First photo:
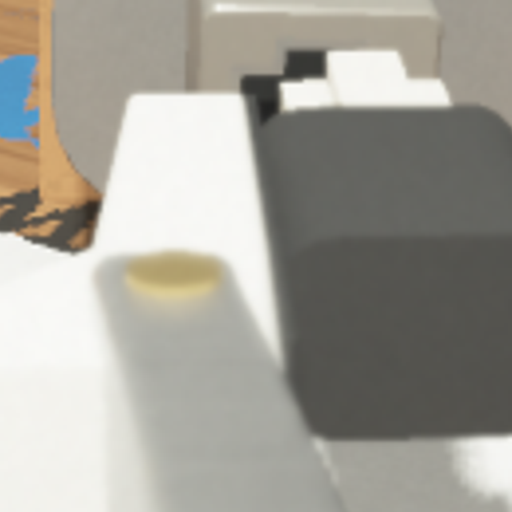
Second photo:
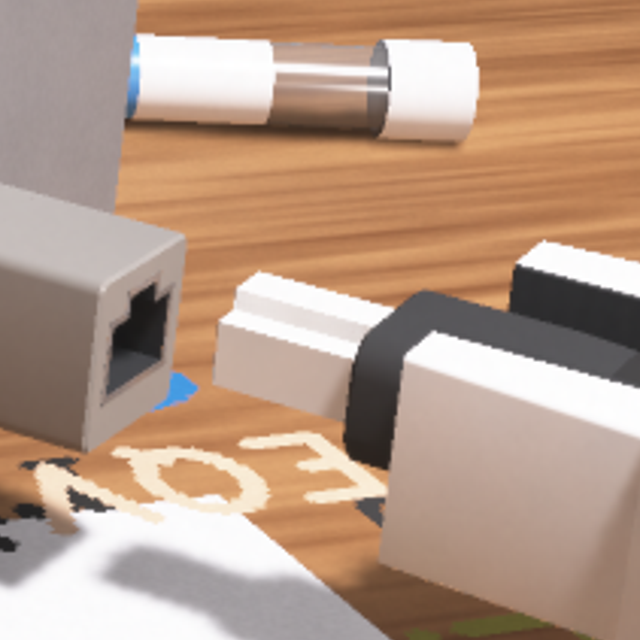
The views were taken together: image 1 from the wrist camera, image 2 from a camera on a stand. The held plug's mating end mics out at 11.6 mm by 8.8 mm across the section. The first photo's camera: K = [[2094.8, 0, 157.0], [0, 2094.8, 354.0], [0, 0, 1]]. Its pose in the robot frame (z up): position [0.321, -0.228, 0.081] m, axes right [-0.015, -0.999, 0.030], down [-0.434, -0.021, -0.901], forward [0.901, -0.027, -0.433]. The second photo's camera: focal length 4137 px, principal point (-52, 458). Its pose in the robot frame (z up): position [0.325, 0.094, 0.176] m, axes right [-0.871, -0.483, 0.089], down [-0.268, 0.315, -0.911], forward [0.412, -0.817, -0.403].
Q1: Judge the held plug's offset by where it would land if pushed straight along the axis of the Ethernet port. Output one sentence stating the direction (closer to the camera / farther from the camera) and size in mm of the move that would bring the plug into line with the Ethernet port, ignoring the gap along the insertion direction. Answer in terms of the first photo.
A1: Move it 2 mm farther from the camera.
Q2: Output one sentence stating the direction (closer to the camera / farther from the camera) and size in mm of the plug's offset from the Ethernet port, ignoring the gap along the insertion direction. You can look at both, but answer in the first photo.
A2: The plug is 2 mm closer to the camera.
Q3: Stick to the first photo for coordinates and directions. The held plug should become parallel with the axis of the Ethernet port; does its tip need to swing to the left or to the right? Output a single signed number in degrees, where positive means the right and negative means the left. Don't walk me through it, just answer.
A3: 0
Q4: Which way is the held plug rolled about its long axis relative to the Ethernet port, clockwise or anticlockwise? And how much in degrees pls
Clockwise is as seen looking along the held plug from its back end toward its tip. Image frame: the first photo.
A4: anticlockwise, 2 deg
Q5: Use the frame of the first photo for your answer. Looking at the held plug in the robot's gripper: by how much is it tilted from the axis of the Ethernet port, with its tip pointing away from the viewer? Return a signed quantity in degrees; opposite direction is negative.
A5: 0
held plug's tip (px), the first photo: (358, 122)
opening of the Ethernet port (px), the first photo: (316, 120)
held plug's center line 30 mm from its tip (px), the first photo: (408, 288)
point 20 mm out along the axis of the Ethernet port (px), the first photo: (340, 216)
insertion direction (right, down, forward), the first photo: [-0.02, -0.43, 0.90]
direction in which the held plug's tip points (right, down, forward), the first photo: [-0.01, -0.43, 0.90]
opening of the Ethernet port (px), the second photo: (137, 344)
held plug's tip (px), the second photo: (240, 332)
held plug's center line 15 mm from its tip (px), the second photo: (383, 373)
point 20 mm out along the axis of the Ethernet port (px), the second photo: (326, 398)
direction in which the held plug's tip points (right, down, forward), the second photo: [-0.87, -0.27, 0.41]
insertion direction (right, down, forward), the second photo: [-0.87, -0.27, 0.41]
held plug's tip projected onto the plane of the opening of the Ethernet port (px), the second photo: (150, 306)
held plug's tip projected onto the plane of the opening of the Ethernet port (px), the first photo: (346, 81)
